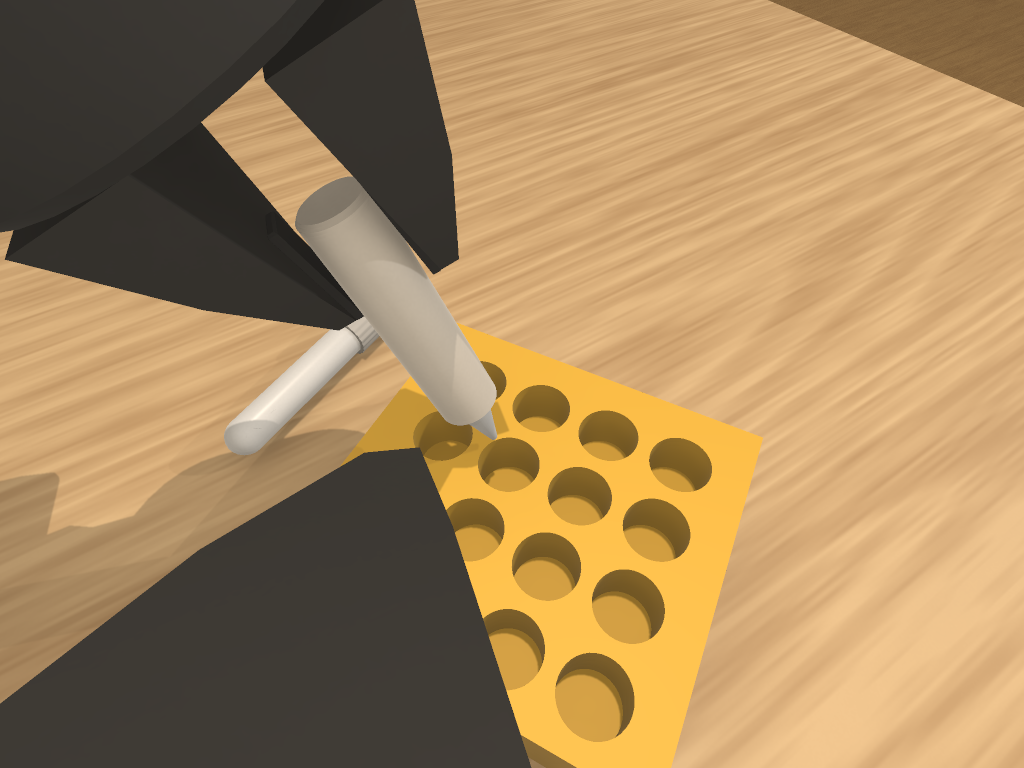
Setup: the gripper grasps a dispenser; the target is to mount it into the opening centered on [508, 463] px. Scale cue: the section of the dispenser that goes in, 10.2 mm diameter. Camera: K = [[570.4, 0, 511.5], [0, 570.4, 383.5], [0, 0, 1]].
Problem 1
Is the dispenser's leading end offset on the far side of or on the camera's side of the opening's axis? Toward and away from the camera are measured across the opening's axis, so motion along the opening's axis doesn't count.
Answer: Far side
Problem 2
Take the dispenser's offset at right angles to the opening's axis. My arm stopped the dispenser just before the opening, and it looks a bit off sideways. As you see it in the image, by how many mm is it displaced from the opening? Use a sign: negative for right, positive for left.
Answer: +3.9 mm
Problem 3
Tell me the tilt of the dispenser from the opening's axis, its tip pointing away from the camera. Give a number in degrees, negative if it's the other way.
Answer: -3
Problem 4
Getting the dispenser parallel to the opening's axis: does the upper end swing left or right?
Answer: Right
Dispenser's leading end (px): (494, 436)
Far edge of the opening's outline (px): (507, 437)
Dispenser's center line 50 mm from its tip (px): (411, 318)
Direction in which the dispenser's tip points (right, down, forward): [0.35, 0.60, 0.72]
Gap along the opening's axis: 3.0 mm
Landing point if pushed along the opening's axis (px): (494, 442)
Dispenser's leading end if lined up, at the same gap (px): (508, 458)
